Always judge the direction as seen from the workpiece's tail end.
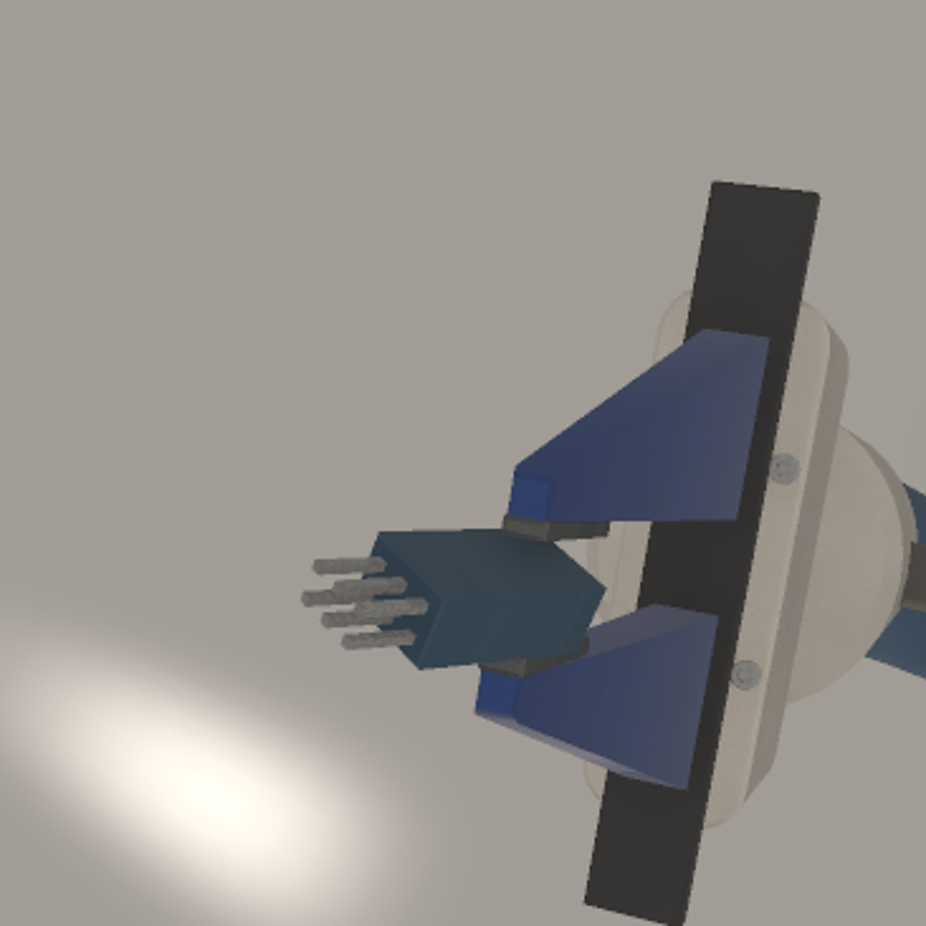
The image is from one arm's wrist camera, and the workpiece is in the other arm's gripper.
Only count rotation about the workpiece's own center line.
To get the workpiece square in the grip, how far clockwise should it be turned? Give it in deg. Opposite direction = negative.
+23
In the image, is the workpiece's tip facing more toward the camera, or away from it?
Toward
